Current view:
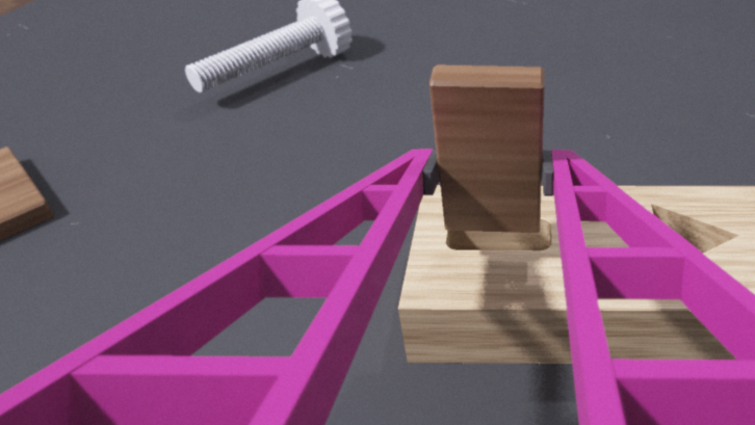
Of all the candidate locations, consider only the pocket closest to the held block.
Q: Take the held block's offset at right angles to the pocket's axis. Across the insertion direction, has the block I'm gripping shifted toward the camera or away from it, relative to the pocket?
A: It has shifted toward the camera.
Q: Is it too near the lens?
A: Yes
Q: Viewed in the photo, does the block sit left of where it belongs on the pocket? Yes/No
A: Yes
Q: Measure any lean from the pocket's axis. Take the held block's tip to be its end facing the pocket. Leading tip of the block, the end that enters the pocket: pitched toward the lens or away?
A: Away
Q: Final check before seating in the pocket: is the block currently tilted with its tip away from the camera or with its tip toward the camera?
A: It is tilted with its tip 3.3° away from the camera.
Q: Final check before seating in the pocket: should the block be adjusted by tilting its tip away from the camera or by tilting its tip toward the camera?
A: It should be adjusted by tilting its tip 3.3° toward the camera.
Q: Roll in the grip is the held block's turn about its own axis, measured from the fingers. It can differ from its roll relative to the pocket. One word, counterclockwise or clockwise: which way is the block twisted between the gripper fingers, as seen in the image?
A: clockwise
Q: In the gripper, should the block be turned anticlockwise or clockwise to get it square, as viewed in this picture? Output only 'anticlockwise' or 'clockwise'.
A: anticlockwise
